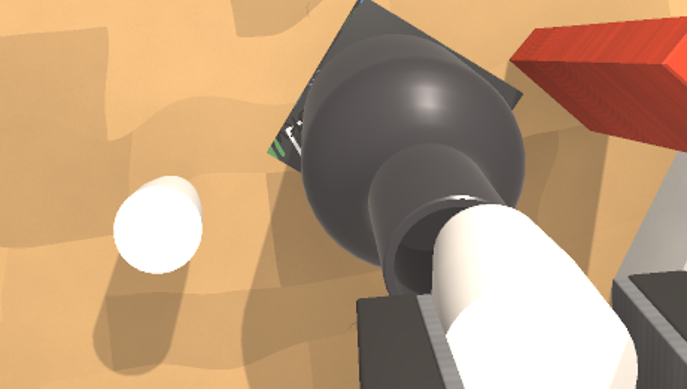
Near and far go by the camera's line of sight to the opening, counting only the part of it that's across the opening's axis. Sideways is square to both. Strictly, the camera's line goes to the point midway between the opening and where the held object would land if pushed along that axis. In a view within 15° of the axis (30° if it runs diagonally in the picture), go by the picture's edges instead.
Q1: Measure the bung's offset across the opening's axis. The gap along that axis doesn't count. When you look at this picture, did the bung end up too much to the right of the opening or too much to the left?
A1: right
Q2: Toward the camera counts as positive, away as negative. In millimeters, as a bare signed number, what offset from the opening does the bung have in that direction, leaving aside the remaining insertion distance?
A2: 2.3
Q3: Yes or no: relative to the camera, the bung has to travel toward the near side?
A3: No
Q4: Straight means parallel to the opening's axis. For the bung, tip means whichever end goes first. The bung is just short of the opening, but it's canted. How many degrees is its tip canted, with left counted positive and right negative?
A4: -4°
